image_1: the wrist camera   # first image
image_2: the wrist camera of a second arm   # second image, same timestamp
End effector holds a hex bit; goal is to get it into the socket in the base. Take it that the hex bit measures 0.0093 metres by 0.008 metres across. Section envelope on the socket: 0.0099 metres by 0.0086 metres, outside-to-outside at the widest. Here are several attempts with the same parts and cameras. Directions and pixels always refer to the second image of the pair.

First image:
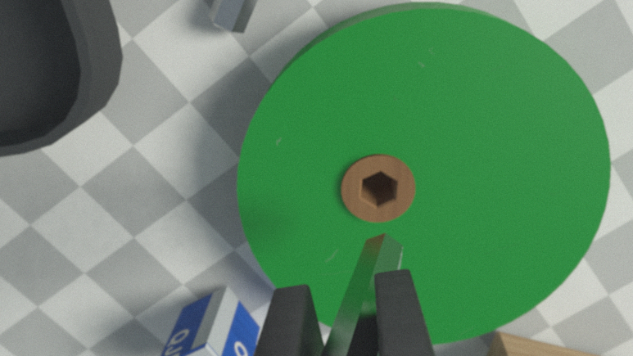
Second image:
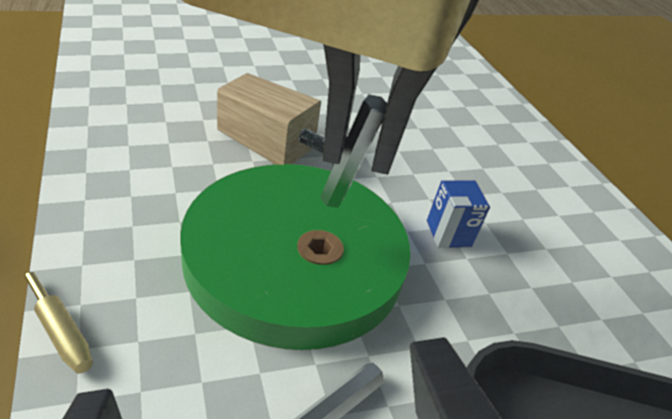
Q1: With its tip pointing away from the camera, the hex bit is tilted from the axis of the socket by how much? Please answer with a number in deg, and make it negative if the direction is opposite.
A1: 7.9
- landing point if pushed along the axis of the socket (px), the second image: x=323, y=239
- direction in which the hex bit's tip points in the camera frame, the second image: [-0.22, 0.57, 0.79]

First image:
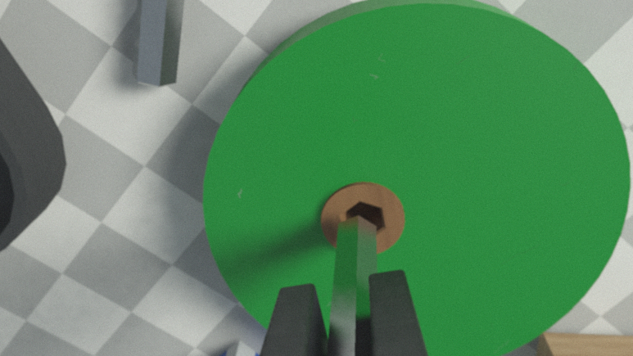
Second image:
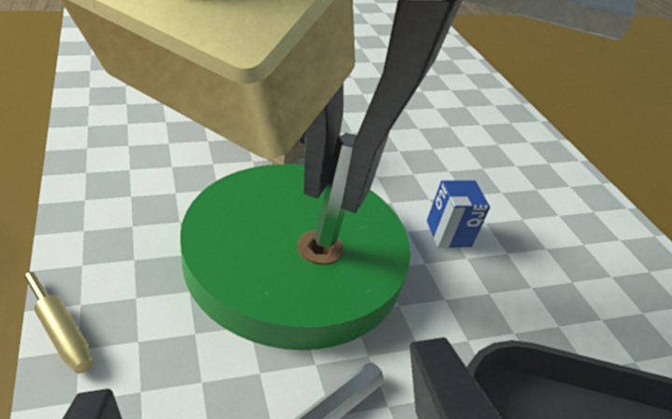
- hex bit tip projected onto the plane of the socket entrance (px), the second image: x=323, y=247
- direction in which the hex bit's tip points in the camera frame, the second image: [-0.12, 0.71, 0.69]
